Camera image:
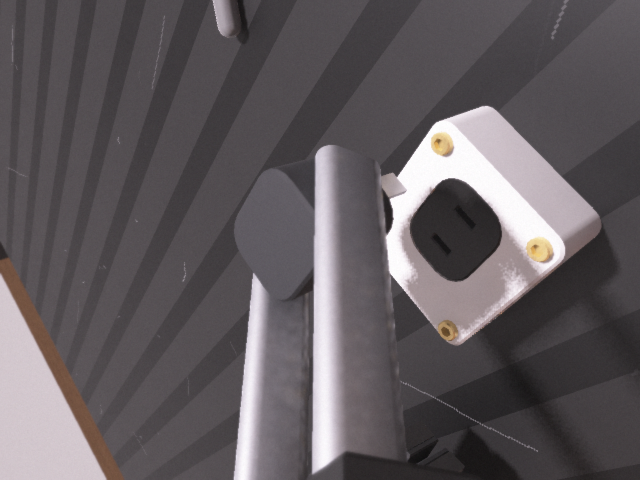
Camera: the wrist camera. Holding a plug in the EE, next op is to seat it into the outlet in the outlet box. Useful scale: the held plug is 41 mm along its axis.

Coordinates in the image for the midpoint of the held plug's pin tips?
(387,197)
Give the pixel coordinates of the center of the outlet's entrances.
(452,231)
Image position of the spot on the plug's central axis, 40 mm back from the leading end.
(278,237)
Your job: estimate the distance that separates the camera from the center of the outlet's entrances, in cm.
16.8 cm
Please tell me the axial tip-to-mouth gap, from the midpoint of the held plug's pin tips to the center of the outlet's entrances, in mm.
12.4 mm
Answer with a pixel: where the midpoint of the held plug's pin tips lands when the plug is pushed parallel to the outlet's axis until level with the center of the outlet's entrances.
(415,185)
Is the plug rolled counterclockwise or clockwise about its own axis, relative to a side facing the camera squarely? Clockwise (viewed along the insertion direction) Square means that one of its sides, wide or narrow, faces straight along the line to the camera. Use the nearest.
counterclockwise
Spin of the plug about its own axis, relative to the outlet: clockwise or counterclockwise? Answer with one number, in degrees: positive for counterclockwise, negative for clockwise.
-2
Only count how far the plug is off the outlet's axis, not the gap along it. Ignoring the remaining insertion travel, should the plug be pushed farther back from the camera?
No.
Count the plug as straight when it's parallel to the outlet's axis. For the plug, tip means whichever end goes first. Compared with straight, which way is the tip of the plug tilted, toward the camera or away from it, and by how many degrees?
Away from the camera, 5°
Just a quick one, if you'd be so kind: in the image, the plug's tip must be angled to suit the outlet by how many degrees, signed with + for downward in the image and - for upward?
-2°
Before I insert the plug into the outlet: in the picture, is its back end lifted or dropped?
Lifted
